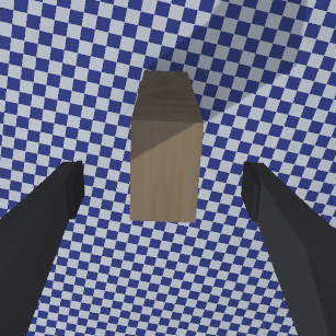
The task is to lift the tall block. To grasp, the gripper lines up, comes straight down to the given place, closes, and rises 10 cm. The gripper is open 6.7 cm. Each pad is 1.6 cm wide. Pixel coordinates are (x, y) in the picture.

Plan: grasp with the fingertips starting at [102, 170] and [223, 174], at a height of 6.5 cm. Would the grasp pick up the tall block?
Yes
